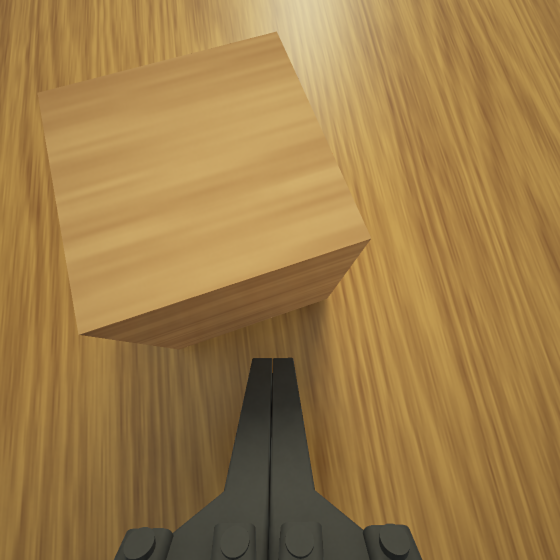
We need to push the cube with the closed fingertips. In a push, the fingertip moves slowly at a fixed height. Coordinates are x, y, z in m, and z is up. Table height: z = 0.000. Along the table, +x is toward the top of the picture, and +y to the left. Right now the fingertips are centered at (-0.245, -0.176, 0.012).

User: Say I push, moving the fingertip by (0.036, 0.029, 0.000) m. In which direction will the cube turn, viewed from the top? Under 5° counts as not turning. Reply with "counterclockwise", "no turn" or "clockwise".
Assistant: clockwise

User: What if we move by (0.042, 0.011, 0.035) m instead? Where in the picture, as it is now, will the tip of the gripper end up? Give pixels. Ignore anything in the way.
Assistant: (231, 230)

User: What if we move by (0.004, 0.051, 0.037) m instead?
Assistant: (54, 375)
